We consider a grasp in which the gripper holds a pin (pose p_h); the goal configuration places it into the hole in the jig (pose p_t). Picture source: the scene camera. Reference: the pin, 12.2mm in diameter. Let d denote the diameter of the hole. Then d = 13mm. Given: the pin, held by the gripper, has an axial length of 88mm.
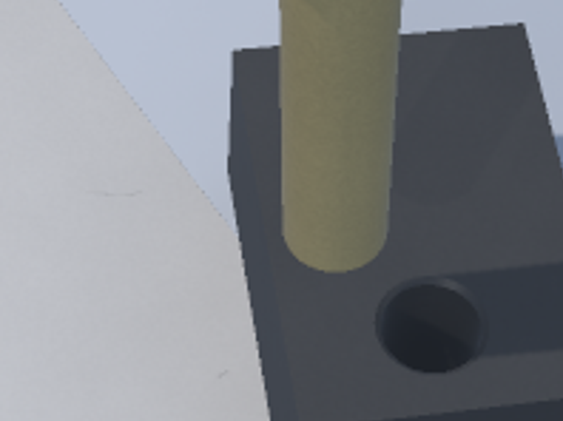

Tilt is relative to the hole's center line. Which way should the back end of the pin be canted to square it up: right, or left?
It should be canted right.
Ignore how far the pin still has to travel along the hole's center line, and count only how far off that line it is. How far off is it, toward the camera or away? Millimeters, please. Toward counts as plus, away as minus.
+3 mm
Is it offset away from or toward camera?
Toward
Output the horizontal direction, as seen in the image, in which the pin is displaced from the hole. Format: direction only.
left
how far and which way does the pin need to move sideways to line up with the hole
13 mm right
